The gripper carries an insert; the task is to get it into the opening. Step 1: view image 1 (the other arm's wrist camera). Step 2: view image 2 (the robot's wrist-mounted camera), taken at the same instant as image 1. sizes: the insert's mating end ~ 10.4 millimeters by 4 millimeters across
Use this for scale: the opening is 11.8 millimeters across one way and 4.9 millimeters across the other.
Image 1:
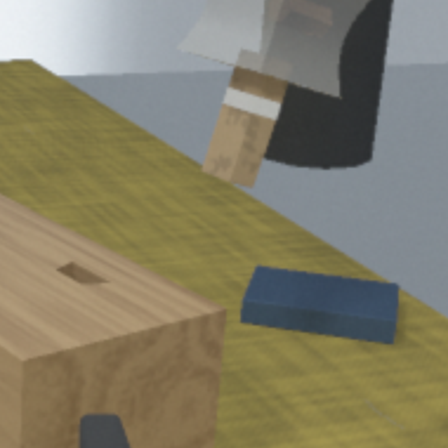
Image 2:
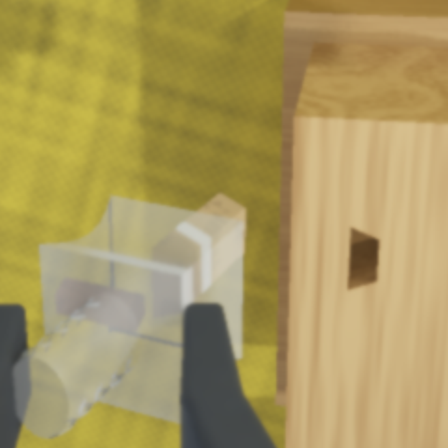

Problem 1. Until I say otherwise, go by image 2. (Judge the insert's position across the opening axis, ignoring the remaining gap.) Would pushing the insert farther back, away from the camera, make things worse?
No

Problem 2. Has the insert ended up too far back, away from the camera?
No

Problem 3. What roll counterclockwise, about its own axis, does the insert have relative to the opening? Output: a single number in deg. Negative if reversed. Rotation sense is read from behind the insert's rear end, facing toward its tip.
0

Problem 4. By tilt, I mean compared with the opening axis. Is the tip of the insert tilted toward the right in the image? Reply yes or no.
yes

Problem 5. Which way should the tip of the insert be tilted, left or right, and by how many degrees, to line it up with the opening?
Left, 17 degrees

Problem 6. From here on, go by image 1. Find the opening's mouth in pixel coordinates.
[80, 274]

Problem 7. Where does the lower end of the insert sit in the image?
[223, 178]

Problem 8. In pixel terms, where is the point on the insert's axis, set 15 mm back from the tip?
[252, 90]

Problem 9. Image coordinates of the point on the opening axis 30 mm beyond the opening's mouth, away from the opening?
[87, 101]

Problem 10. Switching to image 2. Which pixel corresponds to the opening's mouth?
[363, 260]

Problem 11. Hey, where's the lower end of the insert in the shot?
[233, 227]

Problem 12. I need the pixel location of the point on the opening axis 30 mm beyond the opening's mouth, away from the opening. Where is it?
[357, 355]

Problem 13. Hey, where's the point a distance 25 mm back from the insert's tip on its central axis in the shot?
[151, 299]

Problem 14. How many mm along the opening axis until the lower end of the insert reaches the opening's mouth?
18 mm

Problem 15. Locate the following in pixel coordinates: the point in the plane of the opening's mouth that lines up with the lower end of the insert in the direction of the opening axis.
[248, 180]

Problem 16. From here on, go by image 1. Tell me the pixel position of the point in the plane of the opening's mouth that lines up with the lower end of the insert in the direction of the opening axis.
[214, 278]

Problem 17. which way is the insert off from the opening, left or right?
right

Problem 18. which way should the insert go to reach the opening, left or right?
left

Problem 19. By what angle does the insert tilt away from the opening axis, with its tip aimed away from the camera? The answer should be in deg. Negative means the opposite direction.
-10

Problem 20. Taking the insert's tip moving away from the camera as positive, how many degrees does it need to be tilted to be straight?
10°
